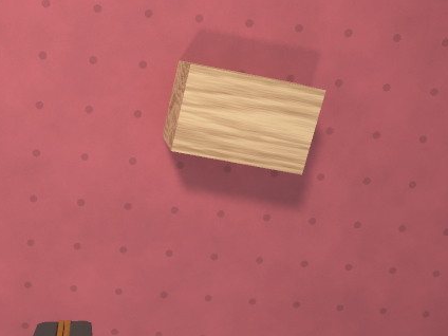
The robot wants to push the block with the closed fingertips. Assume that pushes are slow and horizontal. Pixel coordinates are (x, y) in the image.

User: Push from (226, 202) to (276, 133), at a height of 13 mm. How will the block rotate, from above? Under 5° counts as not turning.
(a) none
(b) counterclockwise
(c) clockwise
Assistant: b
